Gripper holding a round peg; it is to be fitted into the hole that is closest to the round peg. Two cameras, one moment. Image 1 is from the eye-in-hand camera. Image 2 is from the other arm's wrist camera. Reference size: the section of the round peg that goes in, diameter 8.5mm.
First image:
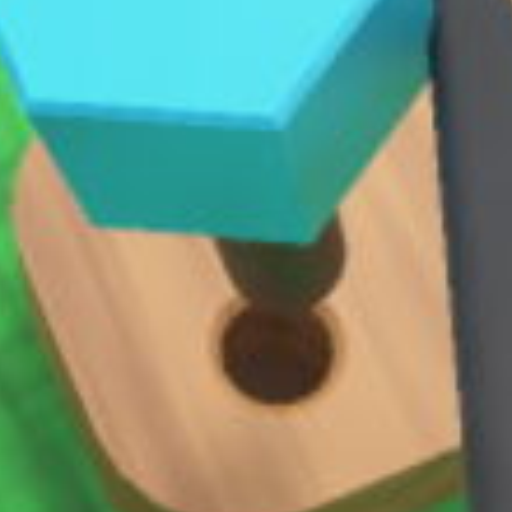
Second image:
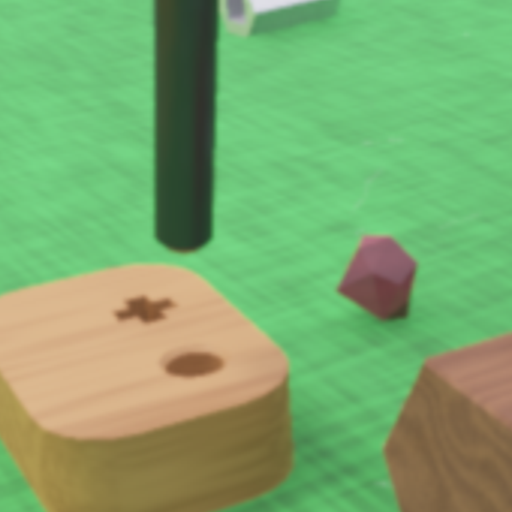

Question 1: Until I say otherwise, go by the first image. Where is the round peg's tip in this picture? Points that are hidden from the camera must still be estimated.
(286, 259)
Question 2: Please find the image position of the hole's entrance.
(277, 347)
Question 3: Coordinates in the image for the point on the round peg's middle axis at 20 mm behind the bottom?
(259, 174)
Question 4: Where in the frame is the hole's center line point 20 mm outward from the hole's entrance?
(286, 252)
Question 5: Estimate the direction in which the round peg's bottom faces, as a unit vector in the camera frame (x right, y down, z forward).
[0.12, 0.33, 0.94]
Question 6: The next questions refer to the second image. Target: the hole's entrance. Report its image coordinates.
(194, 360)
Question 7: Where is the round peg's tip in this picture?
(183, 244)
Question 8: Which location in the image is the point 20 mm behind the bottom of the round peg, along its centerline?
(185, 114)
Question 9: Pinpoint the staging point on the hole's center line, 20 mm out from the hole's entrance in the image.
(182, 236)
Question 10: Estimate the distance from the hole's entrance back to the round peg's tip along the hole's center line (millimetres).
18.8
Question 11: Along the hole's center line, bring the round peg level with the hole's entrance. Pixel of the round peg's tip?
(194, 360)
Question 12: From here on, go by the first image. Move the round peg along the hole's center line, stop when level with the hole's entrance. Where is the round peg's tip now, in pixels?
(278, 347)
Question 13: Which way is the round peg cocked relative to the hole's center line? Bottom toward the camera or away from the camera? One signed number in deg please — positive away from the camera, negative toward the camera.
+7
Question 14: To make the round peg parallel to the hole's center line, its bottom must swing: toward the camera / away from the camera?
toward
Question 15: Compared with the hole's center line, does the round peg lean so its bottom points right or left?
right
